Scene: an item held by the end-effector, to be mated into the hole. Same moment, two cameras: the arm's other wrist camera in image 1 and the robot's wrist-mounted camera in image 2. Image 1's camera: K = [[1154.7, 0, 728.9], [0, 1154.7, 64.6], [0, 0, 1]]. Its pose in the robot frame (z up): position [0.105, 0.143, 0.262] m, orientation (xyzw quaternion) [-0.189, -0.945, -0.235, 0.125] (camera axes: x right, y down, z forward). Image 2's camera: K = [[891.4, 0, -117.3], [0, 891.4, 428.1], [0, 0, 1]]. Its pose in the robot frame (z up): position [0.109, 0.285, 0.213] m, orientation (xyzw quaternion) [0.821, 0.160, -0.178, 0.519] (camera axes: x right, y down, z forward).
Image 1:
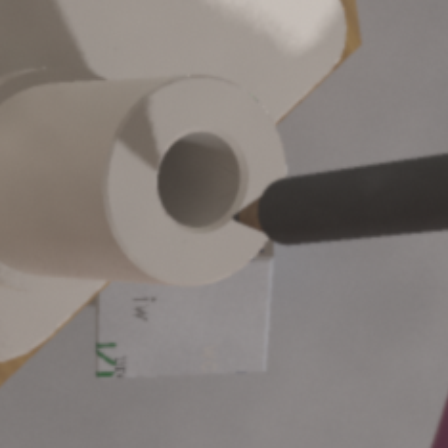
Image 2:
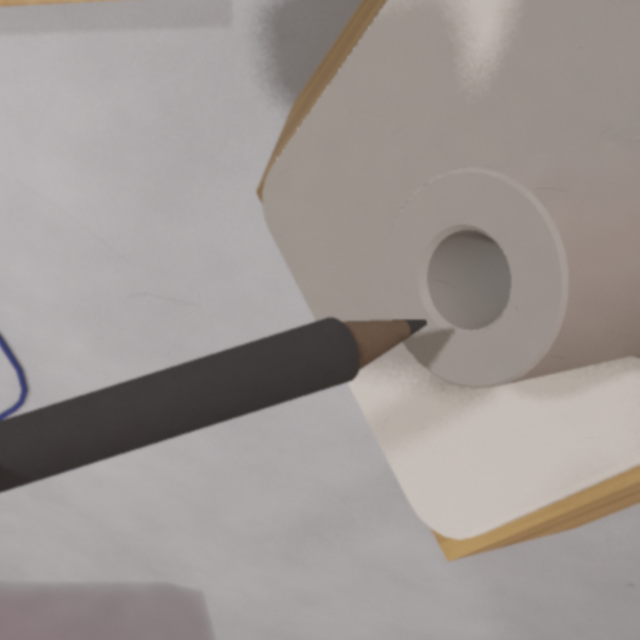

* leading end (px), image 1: (235, 217)
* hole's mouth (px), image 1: (203, 179)
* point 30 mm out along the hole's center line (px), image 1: (391, 180)
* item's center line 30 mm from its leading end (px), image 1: (406, 196)
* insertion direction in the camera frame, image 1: [-0.88, 0.04, 0.46]
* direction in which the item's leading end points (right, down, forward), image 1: [-0.81, 0.14, 0.57]
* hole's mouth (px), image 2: (461, 281)
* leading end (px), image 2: (424, 322)
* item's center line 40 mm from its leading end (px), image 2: (80, 431)
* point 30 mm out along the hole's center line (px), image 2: (227, 328)
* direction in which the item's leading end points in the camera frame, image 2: [0.95, -0.30, 0.05]
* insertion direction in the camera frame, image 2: [0.96, -0.20, 0.17]
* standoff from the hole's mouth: 8.8 mm
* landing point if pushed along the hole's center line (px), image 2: (493, 308)
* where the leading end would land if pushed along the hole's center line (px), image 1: (183, 216)
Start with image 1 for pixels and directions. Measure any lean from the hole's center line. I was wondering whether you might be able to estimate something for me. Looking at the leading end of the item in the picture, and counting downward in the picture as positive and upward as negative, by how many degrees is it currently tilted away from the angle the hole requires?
+5°
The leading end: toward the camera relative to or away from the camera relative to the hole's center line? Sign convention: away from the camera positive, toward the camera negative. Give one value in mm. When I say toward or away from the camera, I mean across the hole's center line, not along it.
-2.4
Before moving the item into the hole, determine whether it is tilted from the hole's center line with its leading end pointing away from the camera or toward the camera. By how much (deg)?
away, 8°
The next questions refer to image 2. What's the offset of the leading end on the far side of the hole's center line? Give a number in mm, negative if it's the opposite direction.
-3.4
